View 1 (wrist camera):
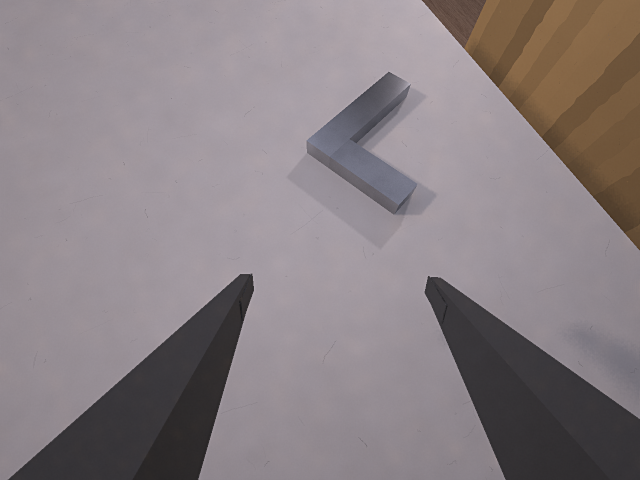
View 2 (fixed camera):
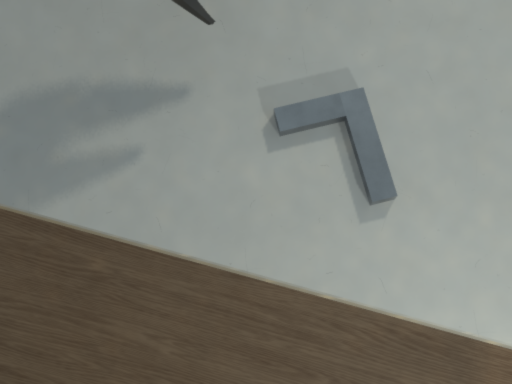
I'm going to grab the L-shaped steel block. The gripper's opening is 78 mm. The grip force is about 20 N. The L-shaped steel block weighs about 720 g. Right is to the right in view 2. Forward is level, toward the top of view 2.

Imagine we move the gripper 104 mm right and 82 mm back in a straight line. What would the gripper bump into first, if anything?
Nothing
